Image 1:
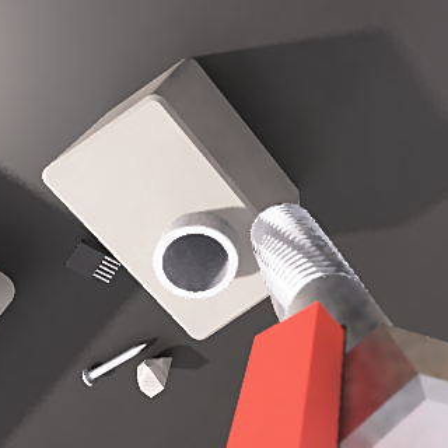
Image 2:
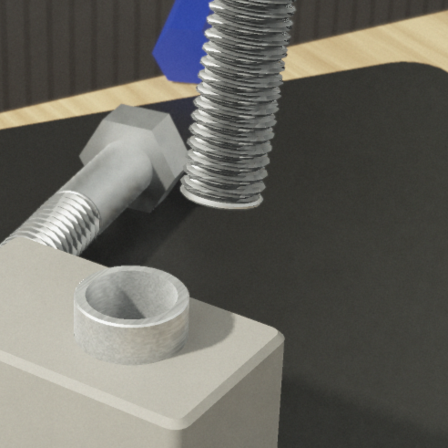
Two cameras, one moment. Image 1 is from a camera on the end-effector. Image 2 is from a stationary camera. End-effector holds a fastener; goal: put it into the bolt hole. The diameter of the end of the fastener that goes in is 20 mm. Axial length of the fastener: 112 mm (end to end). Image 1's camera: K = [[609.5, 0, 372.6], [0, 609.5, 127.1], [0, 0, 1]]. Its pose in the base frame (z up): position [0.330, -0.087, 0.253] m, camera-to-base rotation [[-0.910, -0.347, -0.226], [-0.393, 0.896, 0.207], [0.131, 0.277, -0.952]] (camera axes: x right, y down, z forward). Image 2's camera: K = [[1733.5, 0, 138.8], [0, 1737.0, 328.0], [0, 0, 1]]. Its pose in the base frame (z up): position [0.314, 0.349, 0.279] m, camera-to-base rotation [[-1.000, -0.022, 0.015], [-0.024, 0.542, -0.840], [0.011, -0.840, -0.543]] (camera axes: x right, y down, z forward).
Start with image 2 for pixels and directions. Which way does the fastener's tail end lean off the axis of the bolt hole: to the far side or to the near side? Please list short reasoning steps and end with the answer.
If it were straight, the fastener would be seen about 62° from end-on
It's seen about 72° from end-on
Its tail end leans 72 - 62 = 10° to the far side, so its tip points to the near side
Answer: far side

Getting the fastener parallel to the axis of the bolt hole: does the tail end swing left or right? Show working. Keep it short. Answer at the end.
Tip at (220, 197)
30 mm back along its center line: (241, 73)
If it were straight, that would be at (225, 79)
The difference has a component of 16.3 px right
At about 4.41 px/mm, that's 16.3 / 4.41 = 3.7 mm
Its tail end leans asin(3.7 / 30) = 7° that way, so its tip points left
Answer: left

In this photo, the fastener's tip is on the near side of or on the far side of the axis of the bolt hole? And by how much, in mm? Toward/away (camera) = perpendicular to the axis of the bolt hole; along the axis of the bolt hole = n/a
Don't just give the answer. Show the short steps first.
Image 2: tip at (220, 197), bolt hole at (131, 294)
Image 1: tip at (282, 233), bolt hole at (195, 263)
Let g be the gap along the axis, d the offset away from image 2's camera, and s the offset to the right in image 2
s ≈ 20.0 mm
In image 2 it looks 23.0 mm out along the axis: 0.85 g + 0.53 d - 0.02 s = 23.0
In image 1 it looks -14.0 mm out along the axis: 0.49 g - 0.87 d + 0.07 s = -14.0
Solving: g = 12.2 mm, d = 24.6 mm
Answer: 24.6 mm to the far side
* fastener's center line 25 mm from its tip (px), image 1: (299, 263)
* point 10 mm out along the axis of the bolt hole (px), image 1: (191, 279)
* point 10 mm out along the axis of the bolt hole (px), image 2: (131, 256)
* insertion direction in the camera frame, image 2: [-0.01, 0.84, 0.54]
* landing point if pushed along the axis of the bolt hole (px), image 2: (218, 242)
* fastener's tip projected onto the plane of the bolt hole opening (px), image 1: (283, 216)
